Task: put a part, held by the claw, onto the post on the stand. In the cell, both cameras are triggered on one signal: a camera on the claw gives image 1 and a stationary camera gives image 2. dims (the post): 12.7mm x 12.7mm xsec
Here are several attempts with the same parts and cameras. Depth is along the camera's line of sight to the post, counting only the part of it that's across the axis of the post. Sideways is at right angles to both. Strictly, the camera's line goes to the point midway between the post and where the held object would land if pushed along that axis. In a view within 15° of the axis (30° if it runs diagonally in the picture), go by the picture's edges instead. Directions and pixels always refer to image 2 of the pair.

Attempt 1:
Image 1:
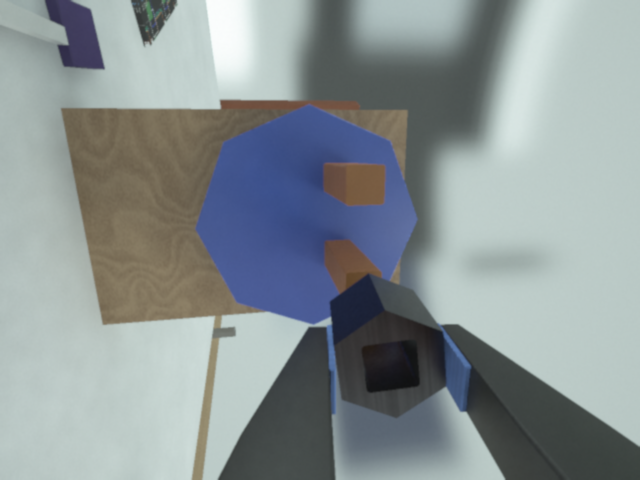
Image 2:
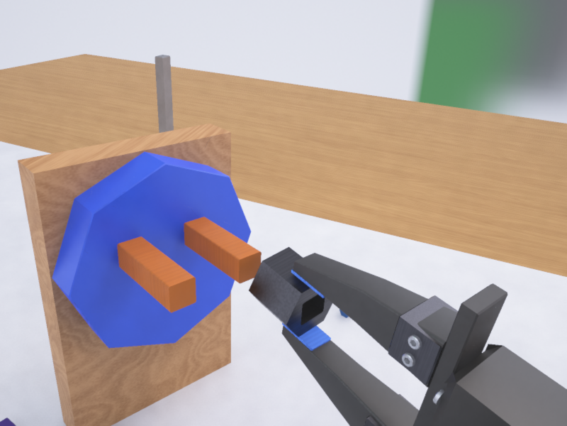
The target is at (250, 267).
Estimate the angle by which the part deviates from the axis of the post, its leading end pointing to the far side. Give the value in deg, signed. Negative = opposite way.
-6
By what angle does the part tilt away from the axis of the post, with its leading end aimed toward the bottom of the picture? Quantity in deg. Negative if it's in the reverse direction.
-6
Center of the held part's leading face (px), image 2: (274, 275)

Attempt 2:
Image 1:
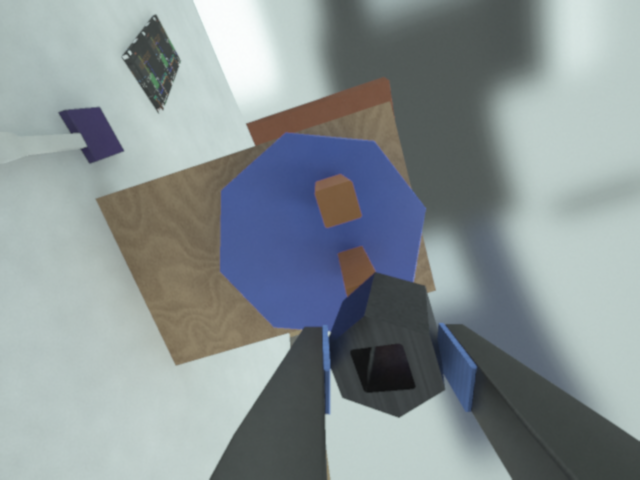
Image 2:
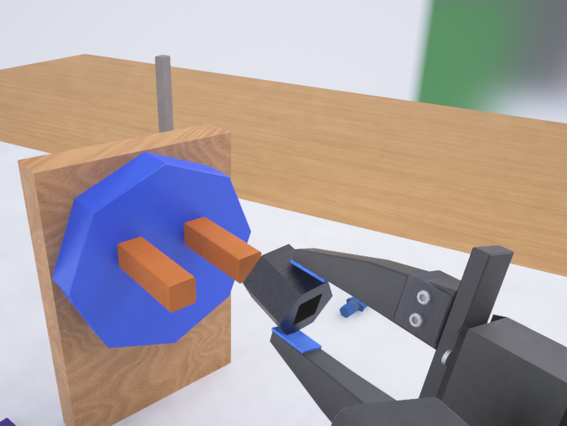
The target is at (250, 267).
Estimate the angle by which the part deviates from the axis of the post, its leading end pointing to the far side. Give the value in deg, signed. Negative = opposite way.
-12
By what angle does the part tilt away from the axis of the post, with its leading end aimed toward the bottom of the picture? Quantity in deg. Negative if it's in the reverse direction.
-11
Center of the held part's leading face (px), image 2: (269, 270)

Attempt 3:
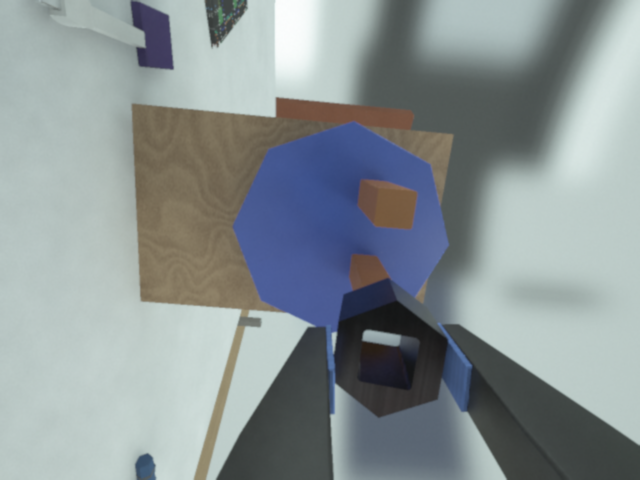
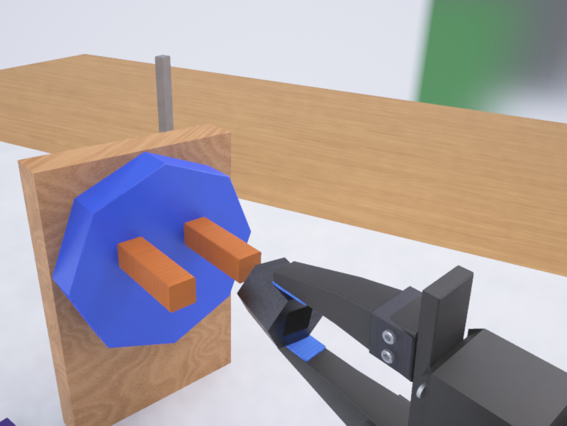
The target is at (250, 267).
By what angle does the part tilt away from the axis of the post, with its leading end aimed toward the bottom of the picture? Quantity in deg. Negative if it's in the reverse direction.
-11
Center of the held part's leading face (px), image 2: (265, 284)

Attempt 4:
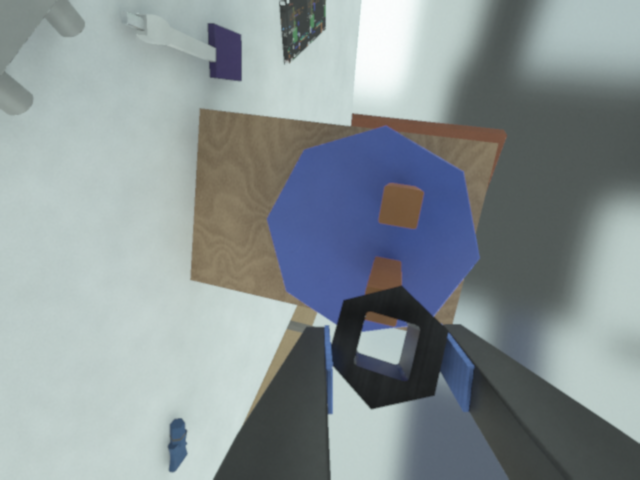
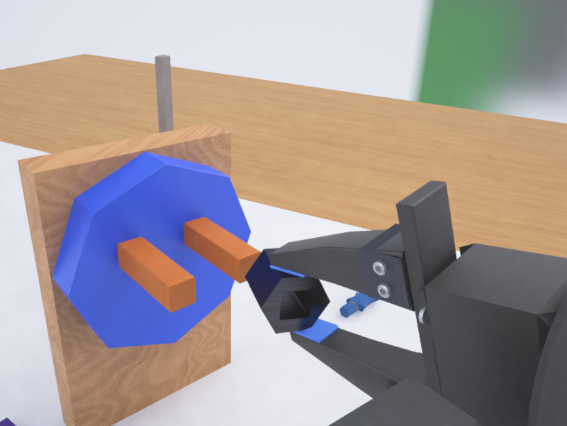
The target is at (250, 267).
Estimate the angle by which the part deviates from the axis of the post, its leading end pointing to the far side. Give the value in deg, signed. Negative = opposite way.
+18
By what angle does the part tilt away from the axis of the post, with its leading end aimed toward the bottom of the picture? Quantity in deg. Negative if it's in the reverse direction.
-15
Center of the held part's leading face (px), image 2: (277, 273)

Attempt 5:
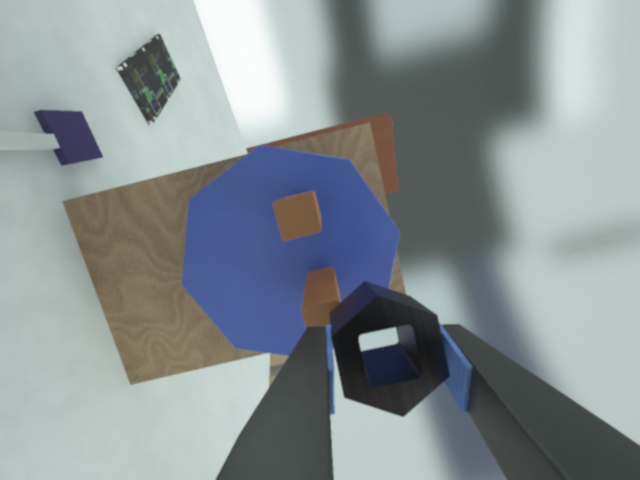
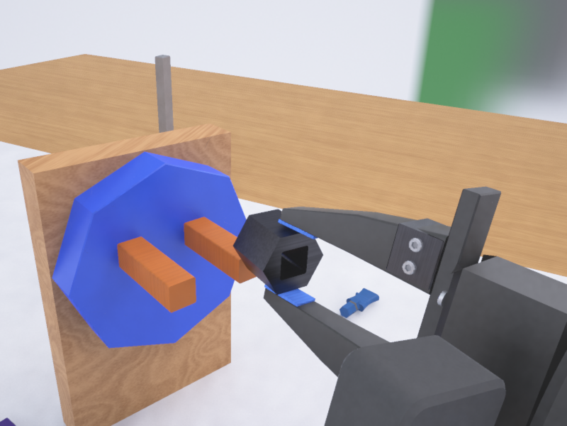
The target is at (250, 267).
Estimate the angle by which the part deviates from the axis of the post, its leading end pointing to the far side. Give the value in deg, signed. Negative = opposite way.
+7
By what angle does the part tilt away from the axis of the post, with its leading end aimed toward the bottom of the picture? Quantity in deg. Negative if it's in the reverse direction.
-5
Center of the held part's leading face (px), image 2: (262, 238)

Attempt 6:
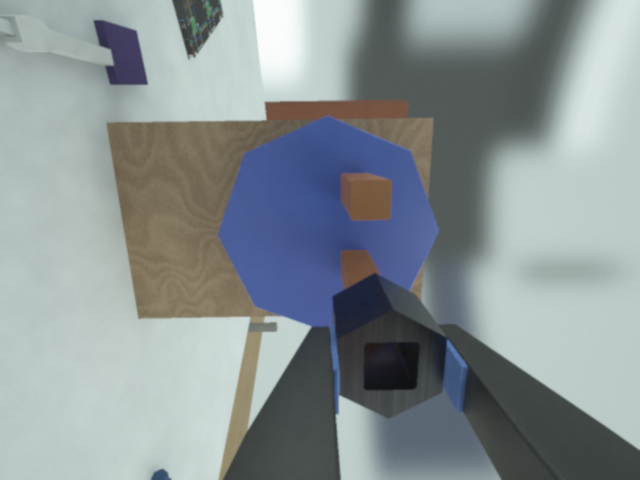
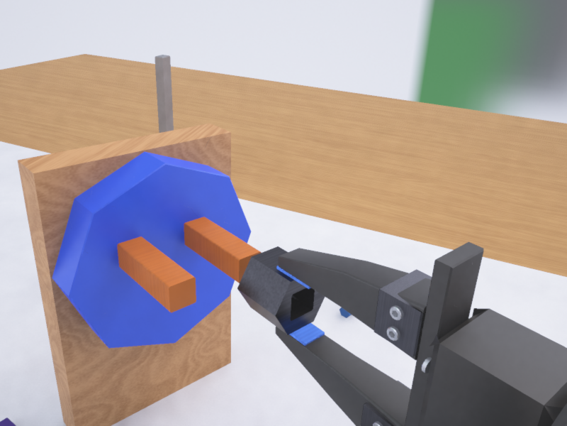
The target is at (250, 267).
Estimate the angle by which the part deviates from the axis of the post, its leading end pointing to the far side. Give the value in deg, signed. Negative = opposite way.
0
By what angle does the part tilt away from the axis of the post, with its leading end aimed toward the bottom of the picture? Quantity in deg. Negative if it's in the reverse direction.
0
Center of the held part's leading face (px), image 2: (263, 276)
